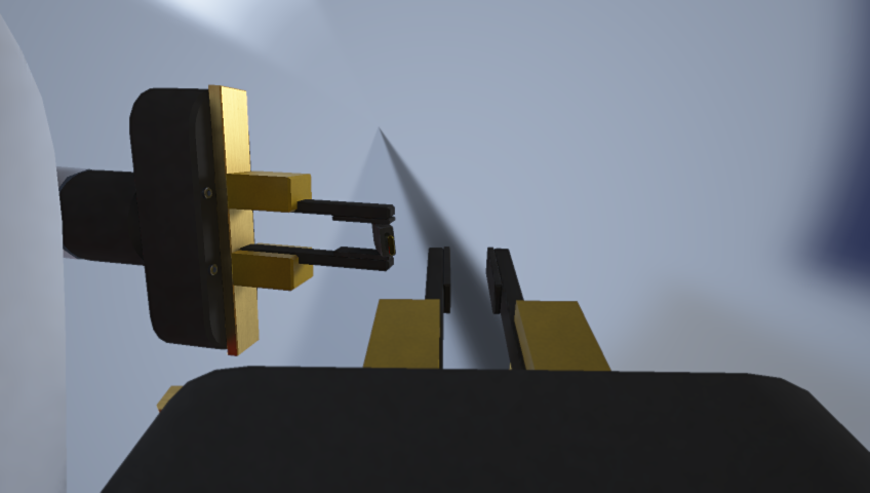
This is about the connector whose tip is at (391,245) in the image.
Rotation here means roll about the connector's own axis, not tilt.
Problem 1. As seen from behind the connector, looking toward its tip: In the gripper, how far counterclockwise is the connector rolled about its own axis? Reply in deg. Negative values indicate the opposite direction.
-7
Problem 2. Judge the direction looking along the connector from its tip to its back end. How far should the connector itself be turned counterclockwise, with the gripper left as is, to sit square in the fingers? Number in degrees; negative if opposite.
-7
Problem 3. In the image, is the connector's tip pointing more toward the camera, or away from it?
toward
